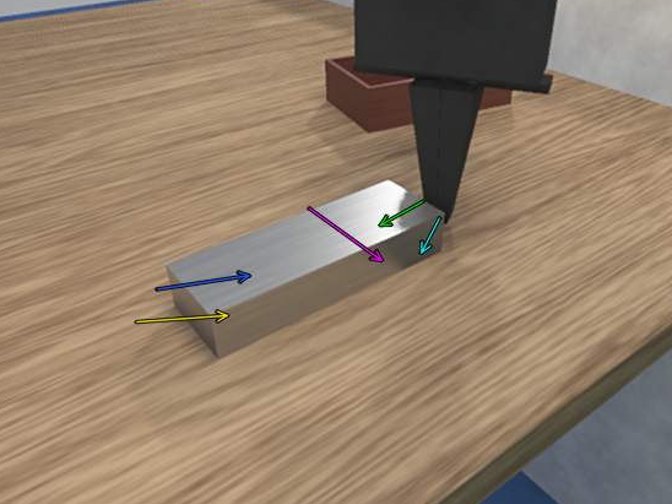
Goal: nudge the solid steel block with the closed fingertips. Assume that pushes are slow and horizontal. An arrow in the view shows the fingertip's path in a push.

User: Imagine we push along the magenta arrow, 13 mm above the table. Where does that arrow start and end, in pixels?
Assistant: From [309, 208] to [381, 260]

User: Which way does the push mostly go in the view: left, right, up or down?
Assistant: right

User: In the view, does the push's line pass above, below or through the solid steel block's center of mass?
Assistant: Above it

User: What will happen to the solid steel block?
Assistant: It slides, and turns clockwise by about 40° (seen from above).
